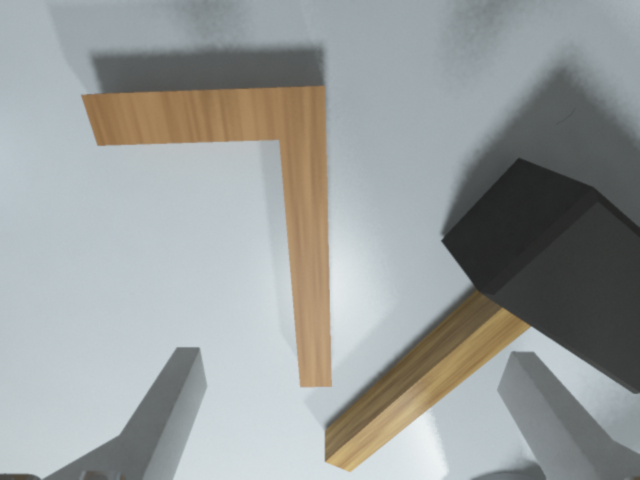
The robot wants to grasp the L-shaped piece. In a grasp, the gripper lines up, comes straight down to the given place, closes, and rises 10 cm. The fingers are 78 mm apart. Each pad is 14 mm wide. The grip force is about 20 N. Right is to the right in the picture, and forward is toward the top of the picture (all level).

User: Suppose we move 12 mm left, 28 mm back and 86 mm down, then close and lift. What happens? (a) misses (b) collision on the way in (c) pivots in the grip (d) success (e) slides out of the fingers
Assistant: d
